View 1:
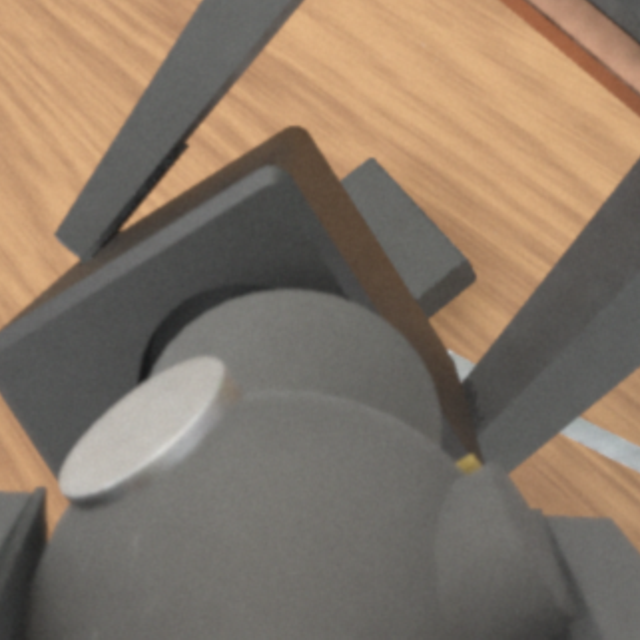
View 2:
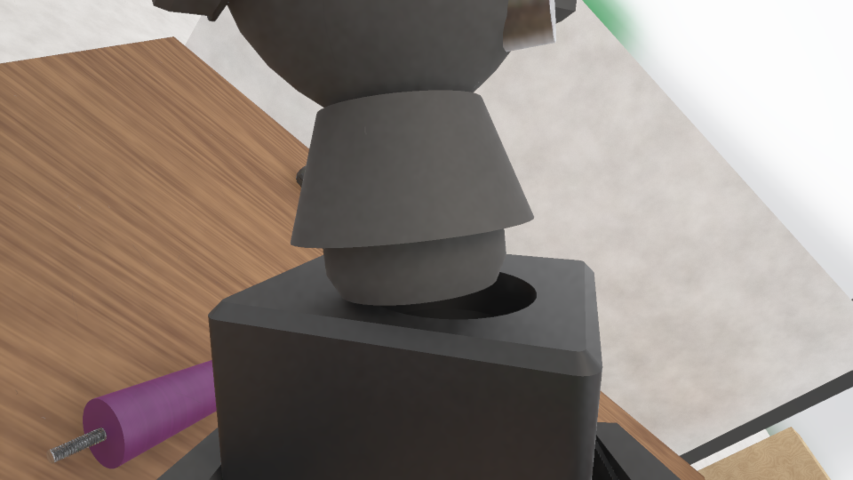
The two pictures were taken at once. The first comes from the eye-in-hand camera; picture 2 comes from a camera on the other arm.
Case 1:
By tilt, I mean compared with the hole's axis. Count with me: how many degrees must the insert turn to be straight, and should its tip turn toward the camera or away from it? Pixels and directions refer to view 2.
5 degrees, away from the camera.
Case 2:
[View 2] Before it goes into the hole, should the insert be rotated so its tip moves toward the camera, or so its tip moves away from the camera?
It should be rotated so its tip moves away from the camera.
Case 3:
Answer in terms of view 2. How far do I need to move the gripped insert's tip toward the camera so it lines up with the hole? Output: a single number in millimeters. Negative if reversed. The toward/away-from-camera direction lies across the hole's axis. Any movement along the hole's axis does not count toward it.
-3.9
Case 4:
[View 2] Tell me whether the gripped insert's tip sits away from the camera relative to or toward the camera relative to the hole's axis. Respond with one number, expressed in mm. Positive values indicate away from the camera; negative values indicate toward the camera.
-3.9
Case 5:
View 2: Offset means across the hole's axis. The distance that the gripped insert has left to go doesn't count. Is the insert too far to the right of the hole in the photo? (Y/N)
N
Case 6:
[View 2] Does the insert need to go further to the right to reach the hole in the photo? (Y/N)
Y
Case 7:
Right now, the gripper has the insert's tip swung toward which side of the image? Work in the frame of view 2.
Right
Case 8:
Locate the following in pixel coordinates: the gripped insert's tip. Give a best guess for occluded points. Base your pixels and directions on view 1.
(292, 395)
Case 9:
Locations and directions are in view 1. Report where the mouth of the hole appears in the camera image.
(243, 388)
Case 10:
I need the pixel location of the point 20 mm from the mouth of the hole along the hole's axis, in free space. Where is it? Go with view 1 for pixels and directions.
(222, 456)
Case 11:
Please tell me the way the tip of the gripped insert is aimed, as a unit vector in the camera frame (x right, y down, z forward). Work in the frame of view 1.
[0.00, -0.22, 0.98]
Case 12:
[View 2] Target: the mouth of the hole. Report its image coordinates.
(450, 287)
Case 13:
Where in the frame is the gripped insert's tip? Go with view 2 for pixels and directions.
(418, 283)
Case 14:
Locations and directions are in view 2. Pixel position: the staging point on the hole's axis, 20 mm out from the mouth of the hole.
(453, 154)
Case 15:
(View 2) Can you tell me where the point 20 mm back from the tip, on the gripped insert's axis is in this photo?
(403, 142)
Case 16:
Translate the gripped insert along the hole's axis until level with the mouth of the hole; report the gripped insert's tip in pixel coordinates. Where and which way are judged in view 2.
(418, 295)
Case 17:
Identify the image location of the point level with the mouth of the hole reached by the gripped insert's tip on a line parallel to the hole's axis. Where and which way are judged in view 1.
(293, 390)
